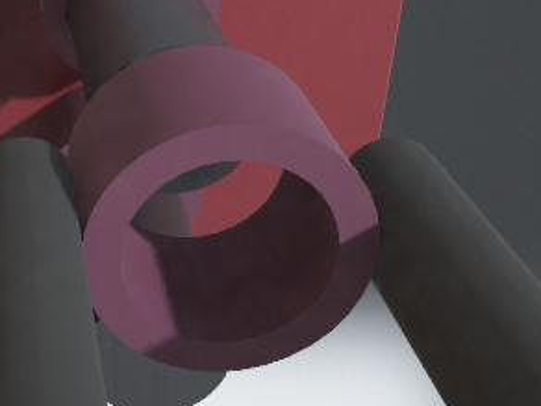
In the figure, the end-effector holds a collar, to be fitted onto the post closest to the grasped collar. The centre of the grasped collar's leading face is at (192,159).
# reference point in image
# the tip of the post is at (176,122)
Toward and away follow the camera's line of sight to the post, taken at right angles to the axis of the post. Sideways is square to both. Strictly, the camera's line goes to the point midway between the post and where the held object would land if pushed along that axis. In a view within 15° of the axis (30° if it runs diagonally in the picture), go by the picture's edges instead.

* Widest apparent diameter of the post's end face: 169 px
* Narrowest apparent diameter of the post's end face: 145 px
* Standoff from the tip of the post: 11.3 mm
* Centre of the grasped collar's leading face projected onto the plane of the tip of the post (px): (177,121)
